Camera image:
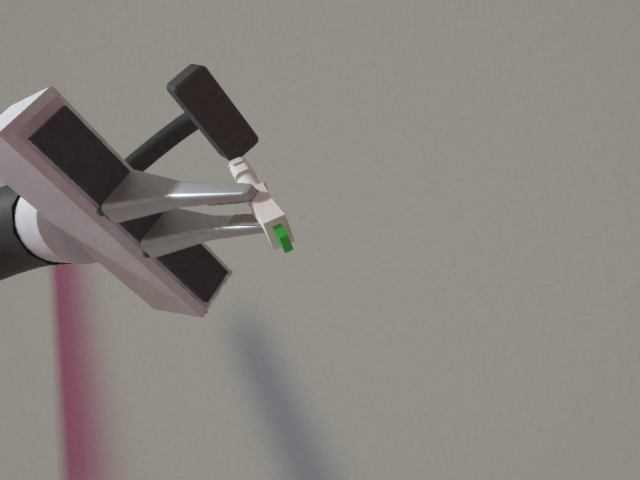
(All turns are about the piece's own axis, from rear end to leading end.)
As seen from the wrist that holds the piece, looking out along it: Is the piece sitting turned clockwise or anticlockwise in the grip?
anticlockwise
